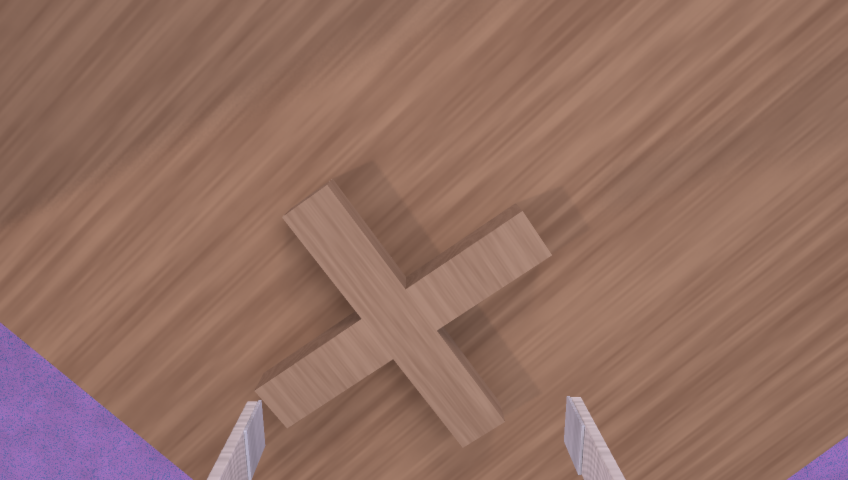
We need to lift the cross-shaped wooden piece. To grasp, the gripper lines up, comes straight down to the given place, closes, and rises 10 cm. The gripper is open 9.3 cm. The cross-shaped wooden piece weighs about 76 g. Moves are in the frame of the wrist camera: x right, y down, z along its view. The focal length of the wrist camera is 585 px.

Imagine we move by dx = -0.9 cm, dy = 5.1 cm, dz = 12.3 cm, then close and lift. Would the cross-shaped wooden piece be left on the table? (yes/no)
yes

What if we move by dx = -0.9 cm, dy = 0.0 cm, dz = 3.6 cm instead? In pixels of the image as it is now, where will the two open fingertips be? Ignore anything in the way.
(266, 392) and (517, 389)

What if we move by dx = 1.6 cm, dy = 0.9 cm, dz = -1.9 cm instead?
(302, 479) and (638, 473)

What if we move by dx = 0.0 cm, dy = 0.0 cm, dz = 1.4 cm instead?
(274, 409) and (554, 405)
